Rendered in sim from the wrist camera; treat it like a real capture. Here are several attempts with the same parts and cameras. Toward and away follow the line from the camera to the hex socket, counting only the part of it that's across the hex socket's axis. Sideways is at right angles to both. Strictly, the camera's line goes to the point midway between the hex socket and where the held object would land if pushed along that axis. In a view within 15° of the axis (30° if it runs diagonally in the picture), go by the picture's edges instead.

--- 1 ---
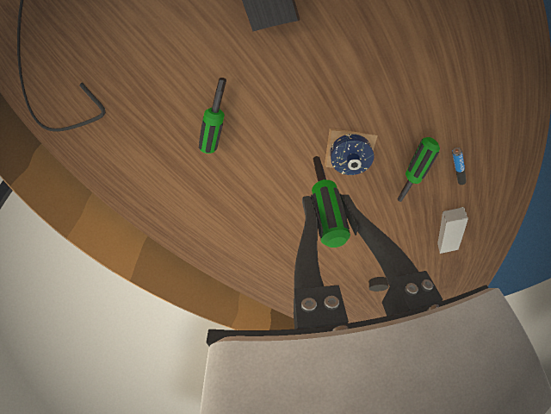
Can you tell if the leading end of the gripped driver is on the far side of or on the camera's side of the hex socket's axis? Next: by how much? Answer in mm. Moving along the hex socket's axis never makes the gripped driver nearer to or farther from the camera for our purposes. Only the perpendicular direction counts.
Camera's side, 14.4 mm
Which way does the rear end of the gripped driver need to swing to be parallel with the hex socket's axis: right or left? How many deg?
Left, 7.8°

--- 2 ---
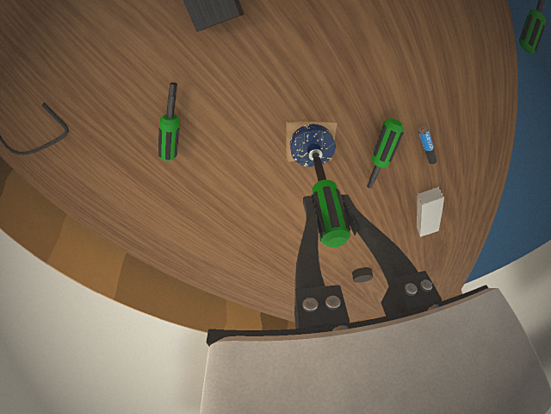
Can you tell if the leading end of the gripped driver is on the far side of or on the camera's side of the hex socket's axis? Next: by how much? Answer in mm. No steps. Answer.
0.0 mm
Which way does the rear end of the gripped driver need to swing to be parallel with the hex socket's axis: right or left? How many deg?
0.0°

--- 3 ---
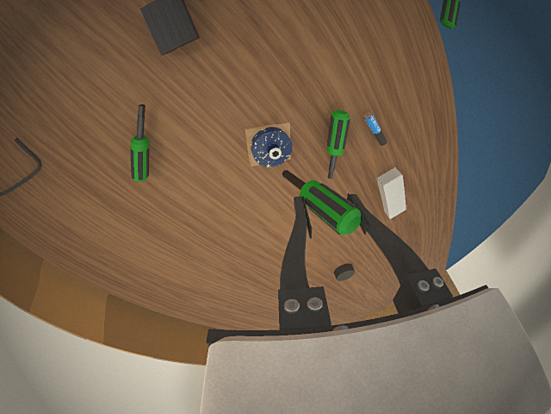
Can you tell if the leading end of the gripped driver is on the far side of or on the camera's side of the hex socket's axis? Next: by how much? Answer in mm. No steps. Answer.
Far side, 1.6 mm
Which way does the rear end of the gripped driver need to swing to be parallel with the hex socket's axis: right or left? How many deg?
Left, 16.2°
